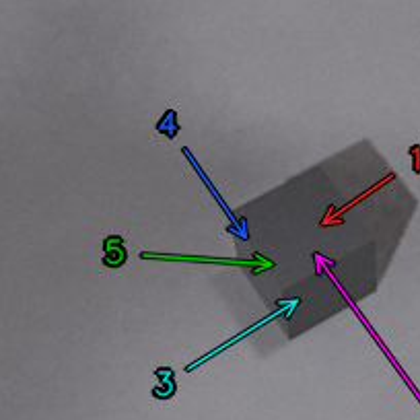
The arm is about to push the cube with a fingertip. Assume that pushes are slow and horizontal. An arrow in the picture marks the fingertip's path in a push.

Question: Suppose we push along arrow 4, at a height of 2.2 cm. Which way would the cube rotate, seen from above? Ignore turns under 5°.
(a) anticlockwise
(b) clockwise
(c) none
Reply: a
